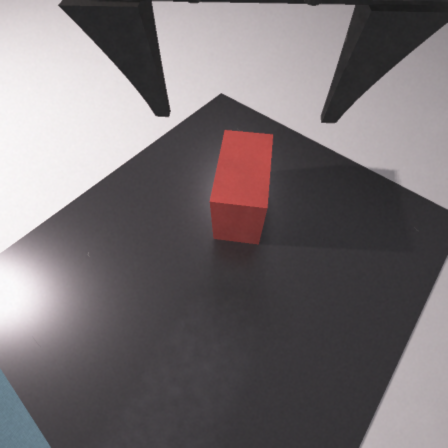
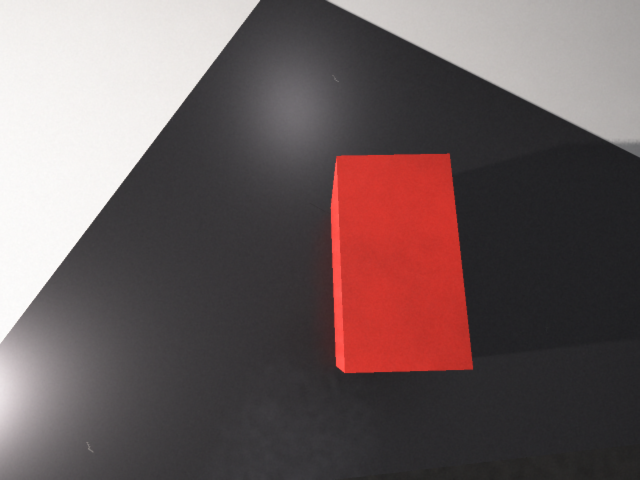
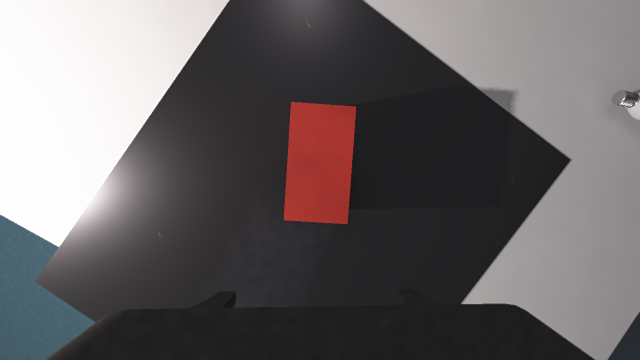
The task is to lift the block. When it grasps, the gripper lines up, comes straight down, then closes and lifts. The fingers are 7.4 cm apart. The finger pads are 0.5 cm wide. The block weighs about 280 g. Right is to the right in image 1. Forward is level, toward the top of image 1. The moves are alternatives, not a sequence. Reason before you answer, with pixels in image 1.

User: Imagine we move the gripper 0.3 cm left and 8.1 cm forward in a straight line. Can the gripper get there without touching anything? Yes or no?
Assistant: Path of the gripper's tip: (244, 117) to (234, 35)
Height above the table: 16.8 cm to 16.8 cm
Nothing is in the way.
Answer: Yes

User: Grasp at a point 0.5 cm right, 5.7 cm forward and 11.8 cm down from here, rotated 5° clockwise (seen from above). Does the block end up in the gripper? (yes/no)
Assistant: Open fingertips: (204, 176) and (277, 185)
Their height above the table: 5.0 cm
Way in: clear.
The fingers overlap it by 2.0 cm from their tips.
Width at the pads: 4.8 cm
Once gripped, the pads press on it head-on.
Weight: about 280 g
Center of mass: (242, 188), 0.2 cm horizontally from the middle of where it's gripped
The pads can hold that.
Answer: yes

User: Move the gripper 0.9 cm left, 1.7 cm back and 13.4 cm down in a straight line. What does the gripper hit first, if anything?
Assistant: Path of the gripper's tip: (244, 117) to (226, 256)
Height above the table: 16.8 cm to 3.4 cm
Nothing is in the way.
Answer: Nothing

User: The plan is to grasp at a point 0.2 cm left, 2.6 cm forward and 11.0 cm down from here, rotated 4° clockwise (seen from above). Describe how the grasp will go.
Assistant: Open fingertips: (194, 197) and (274, 206)
Their height above the table: 5.7 cm
Way in: clear.
The fingers overlap it by 1.3 cm from their tips.
Width at the pads: 4.8 cm
Once gripped, the pads press on it head-on.
Weight: about 280 g
Center of mass: (242, 188), 3.4 cm horizontally from the middle of where it's gripped
The pads can hold that.
Answer: It's held firmly, and lifts cleanly.

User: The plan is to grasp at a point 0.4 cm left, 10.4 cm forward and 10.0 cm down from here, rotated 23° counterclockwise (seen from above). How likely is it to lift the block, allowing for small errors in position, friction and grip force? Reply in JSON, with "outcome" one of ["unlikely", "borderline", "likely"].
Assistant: Open fingertips: (196, 142) and (264, 125)
Their height above the table: 6.8 cm
Way in: clear.
The fingers overlap it by 0.3 cm from their tips.
They meet a corner or a slope.
That's too steep for friction to hold.
Answer: {"outcome": "unlikely"}
